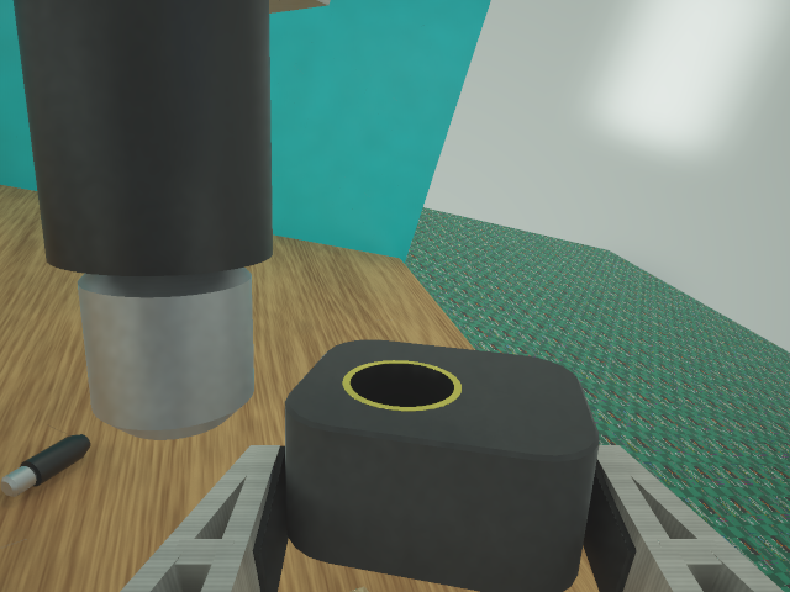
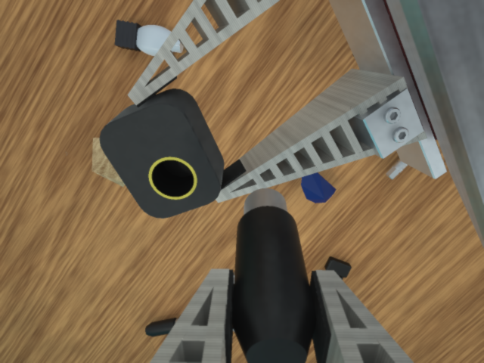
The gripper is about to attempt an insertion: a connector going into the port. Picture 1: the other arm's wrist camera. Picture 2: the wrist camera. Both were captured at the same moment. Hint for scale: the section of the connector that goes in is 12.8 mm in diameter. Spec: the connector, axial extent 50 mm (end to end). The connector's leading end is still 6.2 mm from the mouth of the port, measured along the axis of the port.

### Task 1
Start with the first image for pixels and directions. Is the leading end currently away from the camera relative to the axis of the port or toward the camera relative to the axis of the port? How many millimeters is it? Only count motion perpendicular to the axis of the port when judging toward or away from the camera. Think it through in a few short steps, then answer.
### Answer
The first image: leading end at [178, 413], port at [402, 383]
The second image: leading end at [264, 202], port at [172, 178]
Let g be the gap along the axis, d the offset away from the first image's camera, and s the offset to the right in the first image
s ≈ -22.9 mm
In the first image it looks -3.6 mm out along the axis: 0.91 g + 0.4 d + 0.07 s = -3.6
In the second image it looks -4.1 mm out along the axis: 0.52 g + 0.79 d - 0.33 s = -4.1
Solving: g = 6.0 mm, d = -18.7 mm
Final answer: toward, 18.7 mm
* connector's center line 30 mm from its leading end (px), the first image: [153, 32]
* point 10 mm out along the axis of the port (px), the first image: [406, 309]
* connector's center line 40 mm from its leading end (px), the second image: [272, 311]
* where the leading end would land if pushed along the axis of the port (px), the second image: [264, 192]
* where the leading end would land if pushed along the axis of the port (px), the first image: [182, 476]
